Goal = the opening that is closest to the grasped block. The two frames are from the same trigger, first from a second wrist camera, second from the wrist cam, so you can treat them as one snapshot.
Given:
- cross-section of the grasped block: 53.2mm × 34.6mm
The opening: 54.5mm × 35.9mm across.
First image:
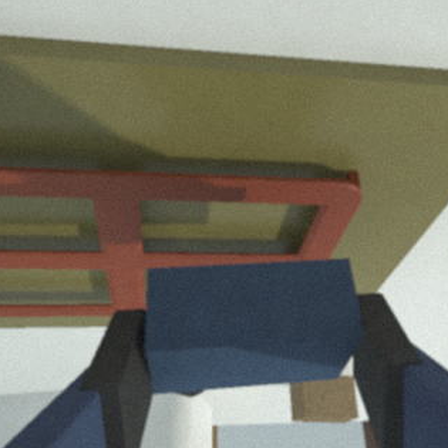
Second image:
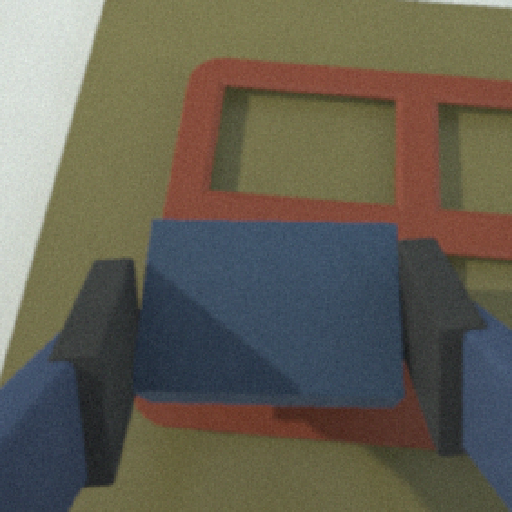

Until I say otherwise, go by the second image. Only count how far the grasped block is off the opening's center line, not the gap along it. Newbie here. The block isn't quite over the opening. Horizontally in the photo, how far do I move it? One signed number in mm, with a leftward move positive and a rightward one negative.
-4.8 mm

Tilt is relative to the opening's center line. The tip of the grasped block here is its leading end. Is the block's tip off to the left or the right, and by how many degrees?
The right, 2°

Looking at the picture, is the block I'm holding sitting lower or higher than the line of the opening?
lower

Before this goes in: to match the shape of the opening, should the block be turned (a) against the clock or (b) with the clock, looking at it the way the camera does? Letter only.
b

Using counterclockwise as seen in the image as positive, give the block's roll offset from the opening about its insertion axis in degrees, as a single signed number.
3

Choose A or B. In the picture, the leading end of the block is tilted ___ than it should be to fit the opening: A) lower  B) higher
B

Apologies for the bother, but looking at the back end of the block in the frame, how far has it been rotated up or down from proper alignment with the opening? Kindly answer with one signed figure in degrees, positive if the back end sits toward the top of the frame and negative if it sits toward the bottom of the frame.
-3°

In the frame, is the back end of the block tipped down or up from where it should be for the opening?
down

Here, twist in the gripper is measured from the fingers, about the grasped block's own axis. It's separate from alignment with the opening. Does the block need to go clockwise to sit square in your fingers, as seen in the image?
No
